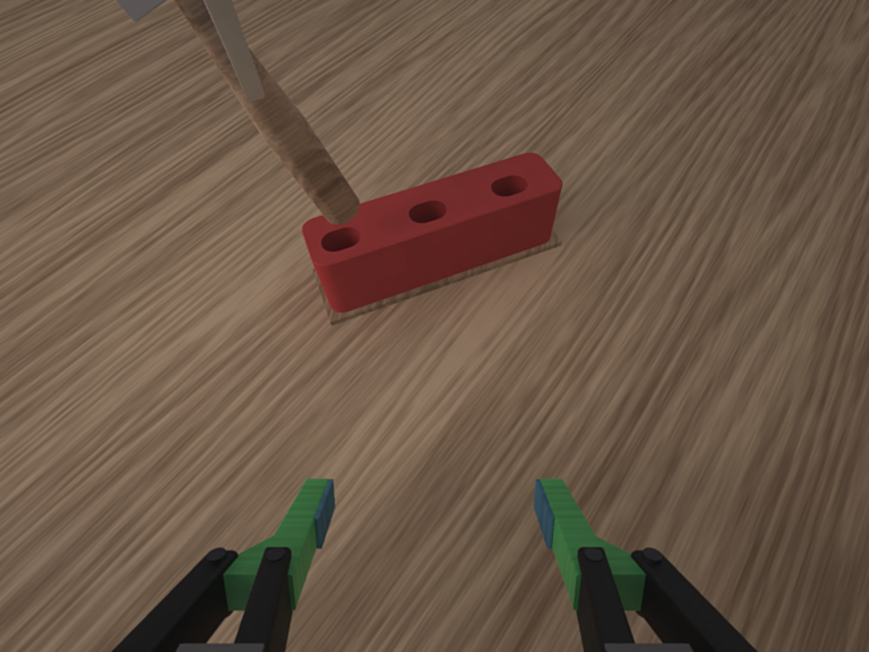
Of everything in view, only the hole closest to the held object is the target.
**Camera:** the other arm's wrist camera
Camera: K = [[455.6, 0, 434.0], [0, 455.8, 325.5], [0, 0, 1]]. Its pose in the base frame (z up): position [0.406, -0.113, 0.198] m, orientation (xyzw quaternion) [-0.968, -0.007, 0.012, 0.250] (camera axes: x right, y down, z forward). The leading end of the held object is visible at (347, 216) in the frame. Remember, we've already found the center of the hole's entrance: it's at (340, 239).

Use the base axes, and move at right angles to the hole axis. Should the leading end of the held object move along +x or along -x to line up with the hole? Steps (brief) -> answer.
Move right ≈ -5.8 mm, along [0.94, 0.33, 0.01]
Move to the far side ≈ 1.4 mm, along [-0.33, 0.94, -0.08]
x: -5.8 × 0.94 + 1.4 × -0.33 = -5.9 mm
So: -x
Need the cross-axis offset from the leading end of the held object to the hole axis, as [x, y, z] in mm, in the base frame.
[-5.9, -0.6, -0.1]
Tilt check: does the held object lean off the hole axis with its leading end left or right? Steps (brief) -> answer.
Leading end at (347, 216)
50 mm back along its center line: (278, 120)
If it were straight, that would be at (316, 104)
The difference has a component of 41.1 px left
At about 3.03 px/mm, that's 41.1 / 3.03 = 13.6 mm
Its rear end leans asin(13.6 / 50) = 16° that way, so its leading end points right
So: right
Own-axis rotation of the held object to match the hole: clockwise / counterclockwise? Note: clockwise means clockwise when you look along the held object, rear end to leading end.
clockwise
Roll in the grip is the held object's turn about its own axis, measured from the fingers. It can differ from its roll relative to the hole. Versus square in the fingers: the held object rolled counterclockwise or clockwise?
counterclockwise
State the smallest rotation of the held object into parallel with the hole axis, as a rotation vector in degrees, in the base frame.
[-6, 15, -1]
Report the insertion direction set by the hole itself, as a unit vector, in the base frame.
[0.03, -0.07, -1.00]
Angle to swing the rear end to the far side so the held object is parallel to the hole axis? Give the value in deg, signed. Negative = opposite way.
1
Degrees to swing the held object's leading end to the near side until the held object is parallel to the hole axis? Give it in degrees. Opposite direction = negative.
1
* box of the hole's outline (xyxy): [321, 227, 360, 251]
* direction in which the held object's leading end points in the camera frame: [0.30, 0.43, 0.85]
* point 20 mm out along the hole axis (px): (330, 205)
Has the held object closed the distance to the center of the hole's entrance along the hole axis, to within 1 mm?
no
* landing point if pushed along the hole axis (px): (353, 238)
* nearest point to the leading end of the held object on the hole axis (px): (333, 217)
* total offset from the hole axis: 6.0 mm
